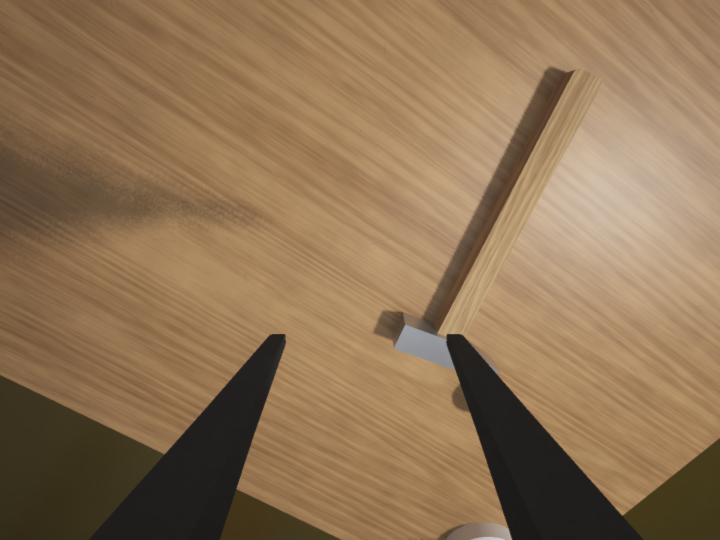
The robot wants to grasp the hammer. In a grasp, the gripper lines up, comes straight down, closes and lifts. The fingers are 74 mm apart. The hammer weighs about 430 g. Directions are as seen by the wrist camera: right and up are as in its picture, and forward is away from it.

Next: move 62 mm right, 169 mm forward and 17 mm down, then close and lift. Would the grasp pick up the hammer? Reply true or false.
true
